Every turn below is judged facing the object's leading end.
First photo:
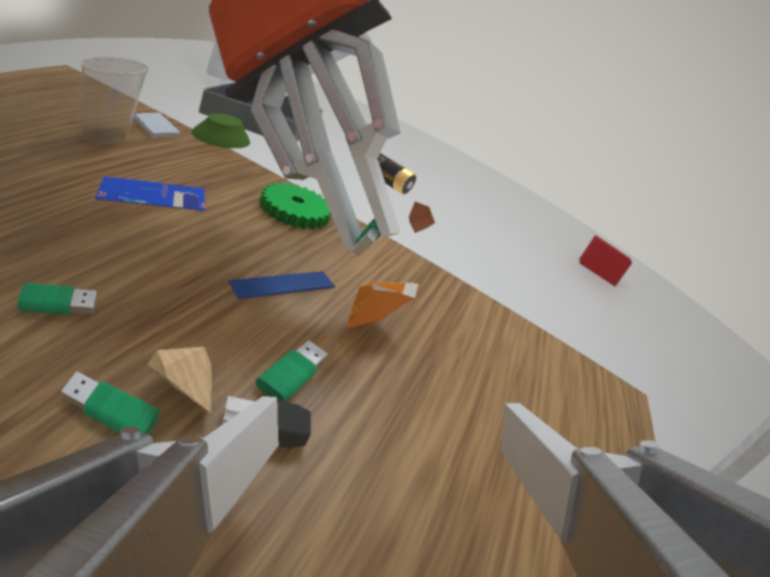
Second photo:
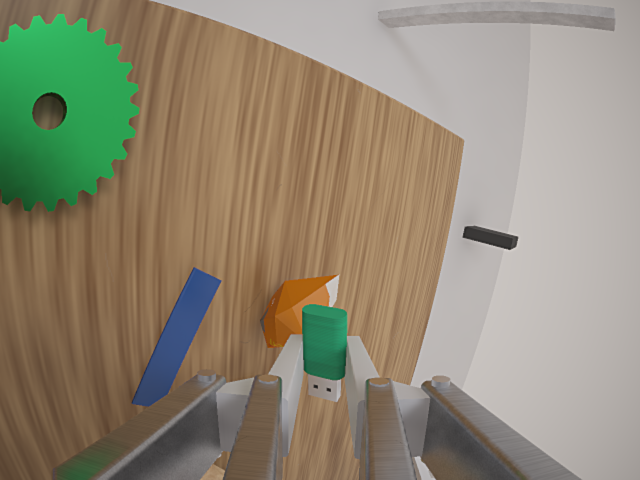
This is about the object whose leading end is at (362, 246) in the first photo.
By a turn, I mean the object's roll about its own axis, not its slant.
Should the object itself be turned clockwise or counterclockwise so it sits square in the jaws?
Clockwise
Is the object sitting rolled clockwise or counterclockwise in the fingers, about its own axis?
Counterclockwise
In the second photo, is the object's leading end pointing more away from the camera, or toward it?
Away
